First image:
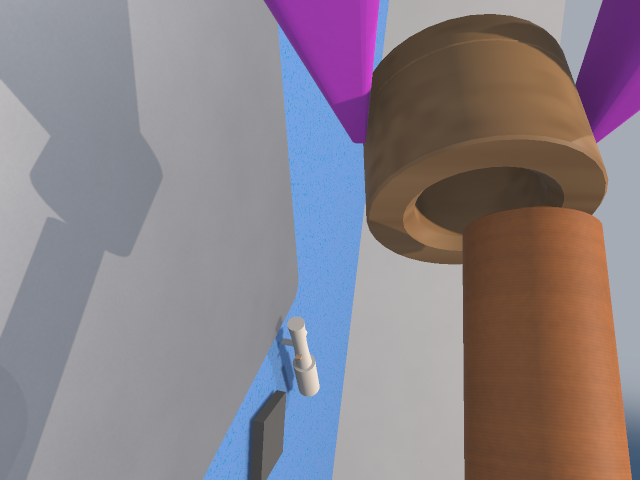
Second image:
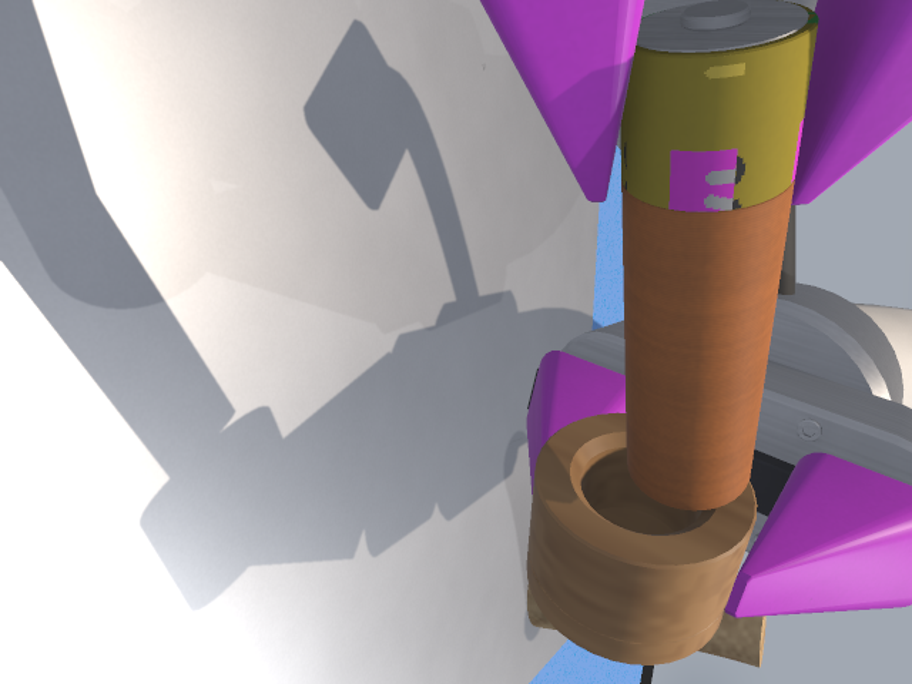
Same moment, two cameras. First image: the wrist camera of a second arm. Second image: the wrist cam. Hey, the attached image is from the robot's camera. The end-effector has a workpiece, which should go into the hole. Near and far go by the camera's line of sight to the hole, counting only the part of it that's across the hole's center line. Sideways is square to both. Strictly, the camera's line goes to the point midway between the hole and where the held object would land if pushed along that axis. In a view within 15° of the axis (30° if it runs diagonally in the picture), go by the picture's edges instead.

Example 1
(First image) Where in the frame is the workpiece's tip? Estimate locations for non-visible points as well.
(528, 230)
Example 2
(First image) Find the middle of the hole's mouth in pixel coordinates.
(480, 214)
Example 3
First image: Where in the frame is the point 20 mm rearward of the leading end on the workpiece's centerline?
(537, 374)
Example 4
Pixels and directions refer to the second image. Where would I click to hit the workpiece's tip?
(687, 464)
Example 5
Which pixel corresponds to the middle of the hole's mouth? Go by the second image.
(642, 479)
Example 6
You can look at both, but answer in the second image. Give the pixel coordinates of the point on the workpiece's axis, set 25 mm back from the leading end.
(694, 340)
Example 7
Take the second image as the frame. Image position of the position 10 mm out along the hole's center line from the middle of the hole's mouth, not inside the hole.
(652, 431)
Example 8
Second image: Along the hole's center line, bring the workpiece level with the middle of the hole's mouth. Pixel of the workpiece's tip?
(682, 484)
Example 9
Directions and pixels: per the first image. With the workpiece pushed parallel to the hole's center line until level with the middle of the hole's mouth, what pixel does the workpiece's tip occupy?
(522, 205)
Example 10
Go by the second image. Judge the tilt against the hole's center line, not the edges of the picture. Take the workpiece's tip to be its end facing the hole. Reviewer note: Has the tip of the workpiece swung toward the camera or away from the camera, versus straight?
The tip has swung 8.6° away from the camera.
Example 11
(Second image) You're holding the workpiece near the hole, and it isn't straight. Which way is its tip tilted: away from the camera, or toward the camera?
away
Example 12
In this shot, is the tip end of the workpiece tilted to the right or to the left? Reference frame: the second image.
It's tilted to the right.
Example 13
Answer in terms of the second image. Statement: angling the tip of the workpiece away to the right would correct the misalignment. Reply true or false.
false
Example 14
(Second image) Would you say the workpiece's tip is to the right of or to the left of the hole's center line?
Right
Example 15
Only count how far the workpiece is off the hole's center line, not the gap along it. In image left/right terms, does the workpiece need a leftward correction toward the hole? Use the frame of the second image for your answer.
Yes
